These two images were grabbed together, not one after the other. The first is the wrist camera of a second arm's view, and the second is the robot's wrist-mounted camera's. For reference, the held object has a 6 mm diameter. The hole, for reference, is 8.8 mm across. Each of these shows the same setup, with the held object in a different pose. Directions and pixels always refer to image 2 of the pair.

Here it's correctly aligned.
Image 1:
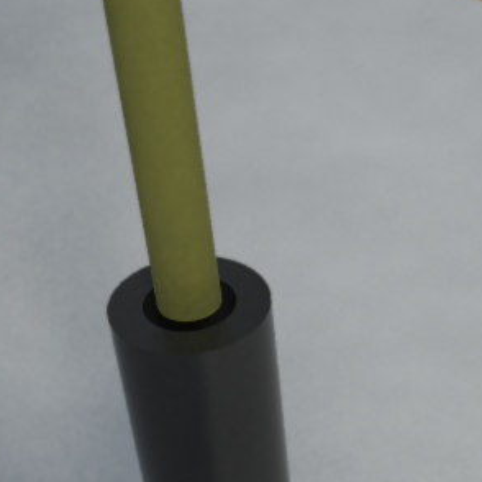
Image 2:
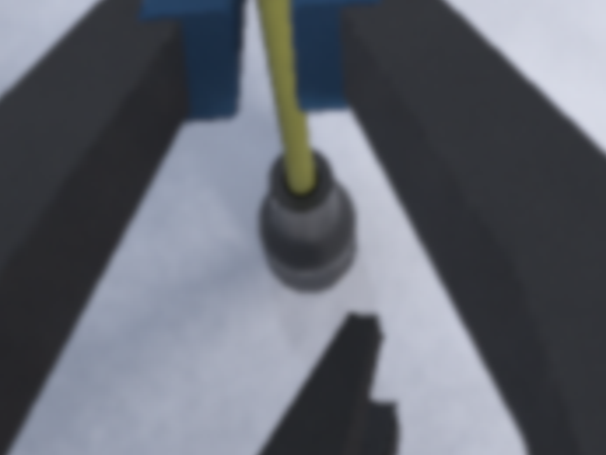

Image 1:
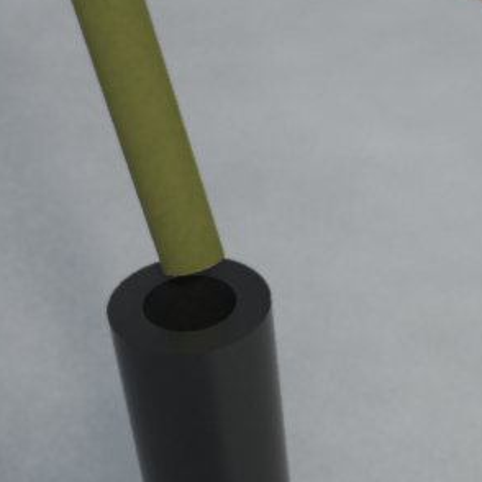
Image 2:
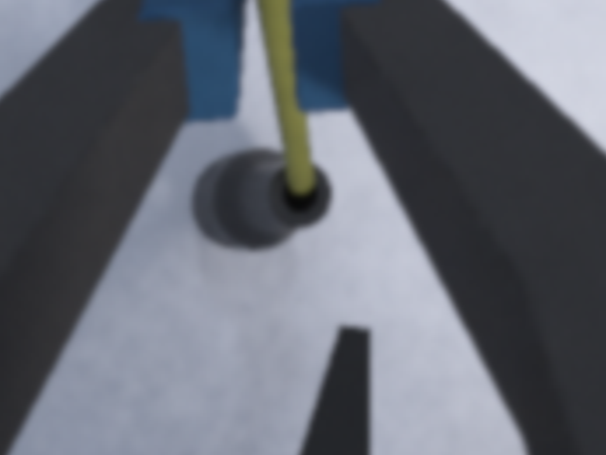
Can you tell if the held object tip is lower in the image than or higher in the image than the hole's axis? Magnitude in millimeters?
Higher, 3 mm
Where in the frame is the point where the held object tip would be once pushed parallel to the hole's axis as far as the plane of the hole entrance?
[298, 179]
